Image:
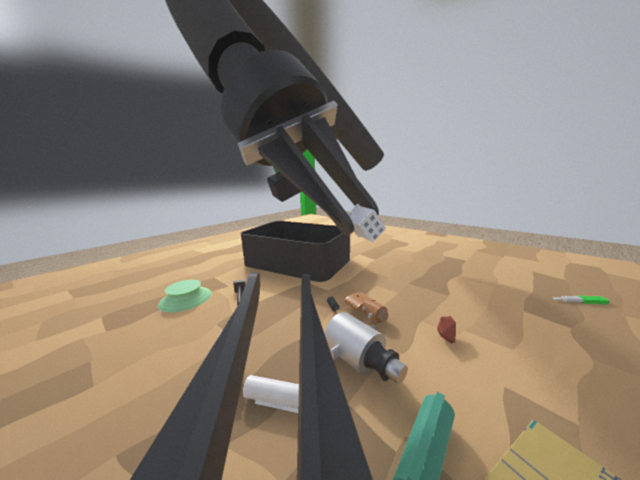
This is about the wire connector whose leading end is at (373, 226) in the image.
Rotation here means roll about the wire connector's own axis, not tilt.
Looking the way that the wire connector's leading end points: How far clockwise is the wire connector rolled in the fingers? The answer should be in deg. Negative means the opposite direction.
16
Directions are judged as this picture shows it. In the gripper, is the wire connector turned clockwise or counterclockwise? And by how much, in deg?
16° counterclockwise
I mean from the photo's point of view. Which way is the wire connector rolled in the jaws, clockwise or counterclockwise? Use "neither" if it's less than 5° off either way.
Counterclockwise
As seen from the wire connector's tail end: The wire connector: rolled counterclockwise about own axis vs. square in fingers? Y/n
No
